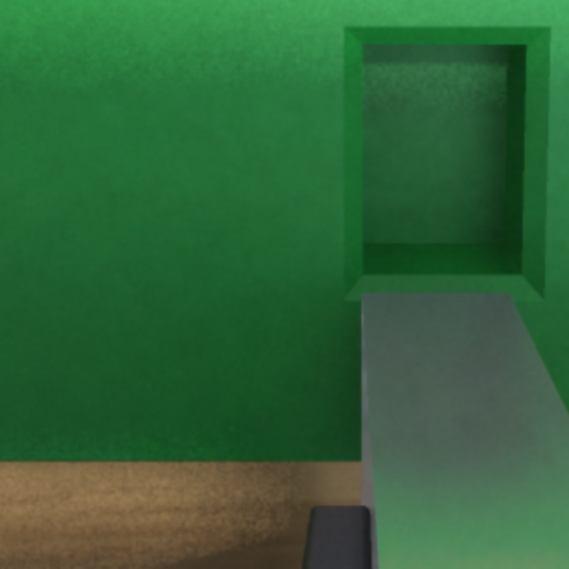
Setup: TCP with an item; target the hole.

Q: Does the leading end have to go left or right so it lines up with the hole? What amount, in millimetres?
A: 7.7 mm right

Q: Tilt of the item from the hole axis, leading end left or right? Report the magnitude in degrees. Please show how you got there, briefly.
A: Leading end at (433, 395)
20 mm back along its center line: (456, 507)
If it were straight, that would be at (456, 508)
The difference has a component of 0.6 px right
At about 12.34 px/mm, that's 0.6 / 12.34 = 0.0 mm
Its tail end leans asin(0.0 / 20) = 0° that way
=> 0°

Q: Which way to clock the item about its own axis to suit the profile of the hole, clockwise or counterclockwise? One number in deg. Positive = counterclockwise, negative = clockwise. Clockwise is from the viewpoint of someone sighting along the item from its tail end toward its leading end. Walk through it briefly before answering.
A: Across its leading end, its midline runs from (370, 395) to (495, 395)
Matched to the hole, that would run from (370, 395) to (495, 395)
So it's rolled about 0°
=> 0

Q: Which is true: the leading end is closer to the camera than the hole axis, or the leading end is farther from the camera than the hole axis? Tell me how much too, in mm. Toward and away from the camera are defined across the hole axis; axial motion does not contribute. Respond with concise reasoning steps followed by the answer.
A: Leading end at (433, 395), hole at (445, 165)
Gap along the axis ≈ 3.1 mm
Pushed straight in, it lands at (430, 382)
Its miss has a component of 204.1 px farther from the camera
Scale that way ≈ 9.4 px/mm
Offset = 204.1 / 9.4 = 21.7 mm
=> 21.7 mm farther

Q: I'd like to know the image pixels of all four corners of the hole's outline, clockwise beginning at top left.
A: (363, 46), (530, 46), (525, 281), (362, 281)

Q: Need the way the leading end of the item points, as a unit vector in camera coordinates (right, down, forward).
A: [0.00, -0.11, 0.99]

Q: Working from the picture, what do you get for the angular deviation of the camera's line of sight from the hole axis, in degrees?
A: 14
